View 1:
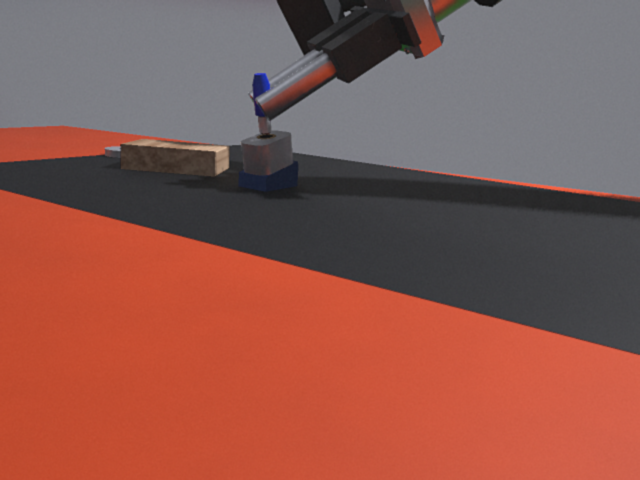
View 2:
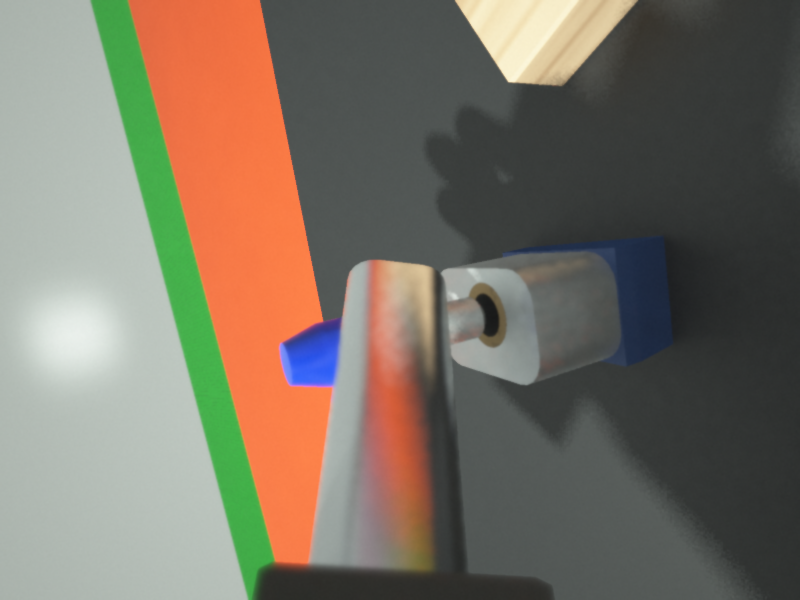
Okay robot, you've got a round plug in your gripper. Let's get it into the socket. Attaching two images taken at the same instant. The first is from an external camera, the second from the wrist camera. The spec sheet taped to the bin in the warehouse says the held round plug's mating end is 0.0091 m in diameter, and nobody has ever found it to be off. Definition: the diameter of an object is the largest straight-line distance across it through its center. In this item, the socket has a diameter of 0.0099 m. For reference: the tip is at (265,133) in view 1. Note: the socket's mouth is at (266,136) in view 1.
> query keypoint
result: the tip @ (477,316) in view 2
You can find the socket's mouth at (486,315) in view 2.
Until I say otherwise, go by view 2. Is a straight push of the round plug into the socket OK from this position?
Yes. It's lined up and straight, so slide it straight in.
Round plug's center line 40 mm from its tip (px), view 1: (260,77)
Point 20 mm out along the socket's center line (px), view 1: (263,109)
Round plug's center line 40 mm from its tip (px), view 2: (298,361)
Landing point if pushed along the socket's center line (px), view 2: (485,314)
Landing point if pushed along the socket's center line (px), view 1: (265,136)

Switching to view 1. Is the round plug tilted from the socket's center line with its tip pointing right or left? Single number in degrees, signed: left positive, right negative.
0
